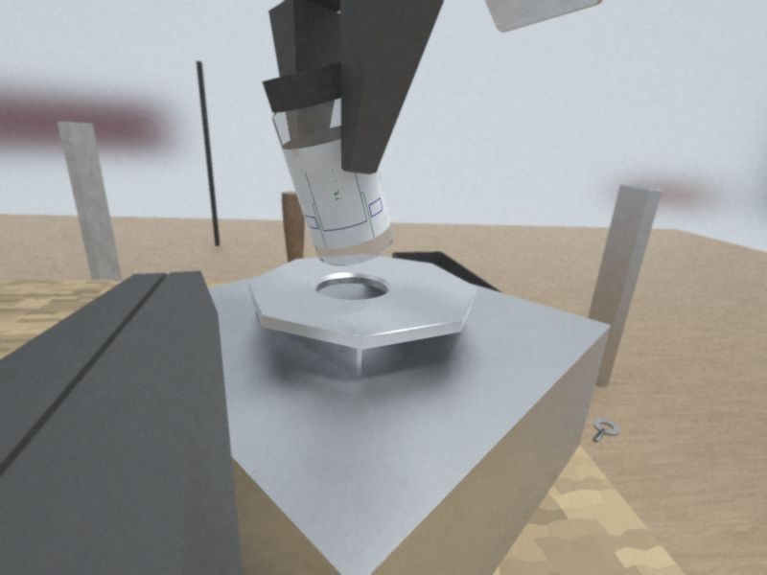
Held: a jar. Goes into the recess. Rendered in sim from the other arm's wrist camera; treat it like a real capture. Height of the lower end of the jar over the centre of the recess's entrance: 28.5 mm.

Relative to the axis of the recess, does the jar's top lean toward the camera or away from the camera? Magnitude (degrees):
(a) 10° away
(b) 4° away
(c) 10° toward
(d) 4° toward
c

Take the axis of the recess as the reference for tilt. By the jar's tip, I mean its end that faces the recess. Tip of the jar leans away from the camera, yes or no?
Yes

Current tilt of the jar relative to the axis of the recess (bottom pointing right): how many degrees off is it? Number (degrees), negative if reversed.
15

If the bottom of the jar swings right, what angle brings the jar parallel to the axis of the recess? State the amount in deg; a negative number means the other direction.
-15

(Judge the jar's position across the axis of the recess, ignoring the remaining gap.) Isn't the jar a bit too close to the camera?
Yes

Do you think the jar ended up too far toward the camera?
Yes
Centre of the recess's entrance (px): (352, 285)
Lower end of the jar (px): (356, 248)
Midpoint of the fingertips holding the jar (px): (331, 168)
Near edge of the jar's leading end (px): (357, 263)
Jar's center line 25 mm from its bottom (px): (343, 203)
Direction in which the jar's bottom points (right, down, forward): [0.21, 0.84, 0.51]
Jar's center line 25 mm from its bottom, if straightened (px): (357, 199)
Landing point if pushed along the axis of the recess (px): (355, 299)
